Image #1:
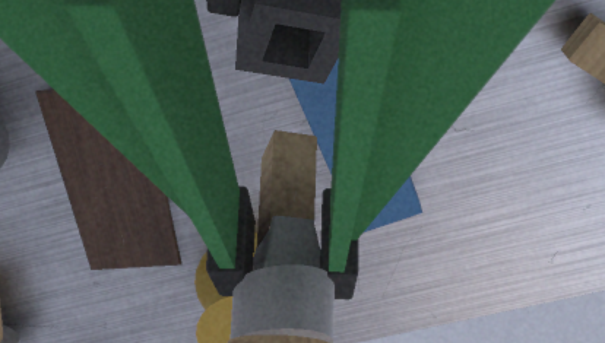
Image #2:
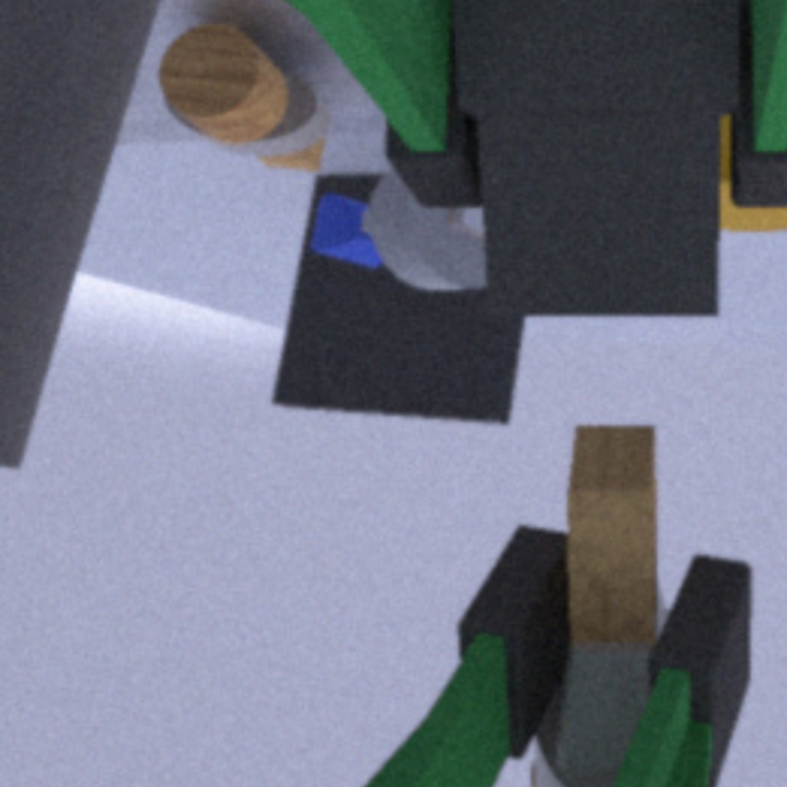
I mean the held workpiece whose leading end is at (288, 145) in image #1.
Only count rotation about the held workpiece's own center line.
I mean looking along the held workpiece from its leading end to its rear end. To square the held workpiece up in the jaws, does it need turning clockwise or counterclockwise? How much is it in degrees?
clockwise, 15.0°
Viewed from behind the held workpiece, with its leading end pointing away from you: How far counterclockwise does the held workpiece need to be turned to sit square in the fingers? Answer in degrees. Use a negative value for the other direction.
15.0
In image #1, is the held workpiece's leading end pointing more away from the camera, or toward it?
away
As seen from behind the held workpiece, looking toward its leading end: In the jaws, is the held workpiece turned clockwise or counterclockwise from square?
clockwise
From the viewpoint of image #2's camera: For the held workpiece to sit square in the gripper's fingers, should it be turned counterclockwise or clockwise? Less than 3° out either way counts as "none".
clockwise
